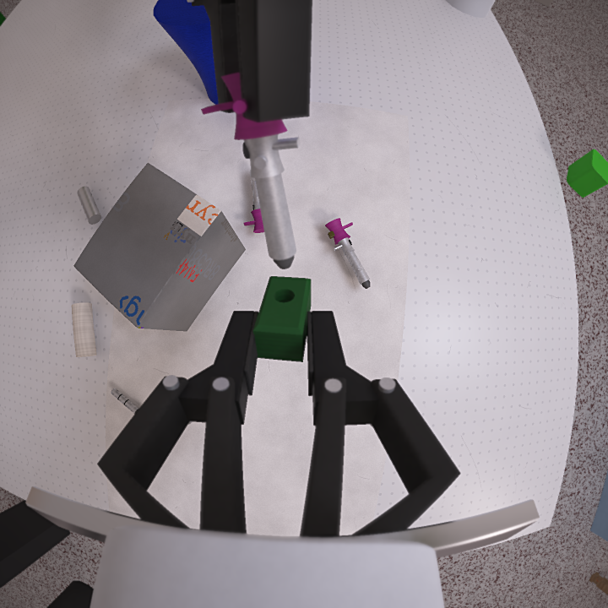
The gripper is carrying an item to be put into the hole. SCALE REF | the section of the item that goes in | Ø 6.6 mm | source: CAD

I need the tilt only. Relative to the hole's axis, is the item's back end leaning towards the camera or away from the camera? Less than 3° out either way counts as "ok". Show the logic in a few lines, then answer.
Leading end at (285, 265)
30 mm back along its center line: (267, 174)
If it were straight, that would be at (280, 174)
The difference has a component of 0.7 px away from the camera
At about 1.2 px/mm, that's 0.7 / 1.2 = 0.6 mm
Its back end leans asin(0.6 / 30) = 1° that way, so its leading end points towards the camera
Answer: ok
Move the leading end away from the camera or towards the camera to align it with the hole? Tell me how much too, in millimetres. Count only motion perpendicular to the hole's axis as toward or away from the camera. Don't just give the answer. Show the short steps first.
Leading end at (285, 265), hole at (284, 295)
Gap along the axis ≈ 17.6 mm
Pushed straight in, it lands at (287, 307)
Its miss has a component of 11.7 px towards the camera
Scale that way ≈ 1.87 px/mm
Offset = 11.7 / 1.87 = 6.3 mm
Answer: Away, 6.3 mm
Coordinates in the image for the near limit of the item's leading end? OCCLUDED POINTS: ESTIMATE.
(285, 269)
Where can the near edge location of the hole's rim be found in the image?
(284, 302)
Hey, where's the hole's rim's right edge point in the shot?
(294, 295)
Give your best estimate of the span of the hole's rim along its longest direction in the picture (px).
21 px
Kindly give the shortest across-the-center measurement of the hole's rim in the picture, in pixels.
13 px
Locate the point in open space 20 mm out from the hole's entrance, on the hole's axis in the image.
(281, 248)
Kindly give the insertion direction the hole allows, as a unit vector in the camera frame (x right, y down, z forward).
[0.01, 0.75, 0.66]
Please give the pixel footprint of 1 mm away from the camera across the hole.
1.8
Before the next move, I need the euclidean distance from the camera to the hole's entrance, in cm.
11.7 cm
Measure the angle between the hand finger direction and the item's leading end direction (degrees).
6°
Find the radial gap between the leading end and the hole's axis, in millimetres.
6.3 mm
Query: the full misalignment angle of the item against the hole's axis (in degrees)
7°
